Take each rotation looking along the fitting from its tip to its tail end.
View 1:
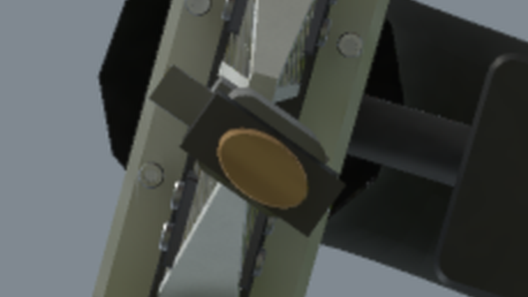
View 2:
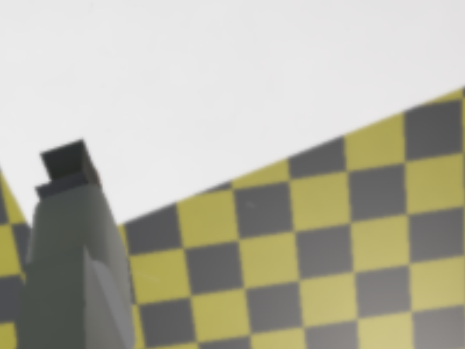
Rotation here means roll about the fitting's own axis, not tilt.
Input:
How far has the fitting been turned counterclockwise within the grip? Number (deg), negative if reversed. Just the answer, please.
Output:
-20
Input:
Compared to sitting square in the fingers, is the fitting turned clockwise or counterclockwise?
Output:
clockwise
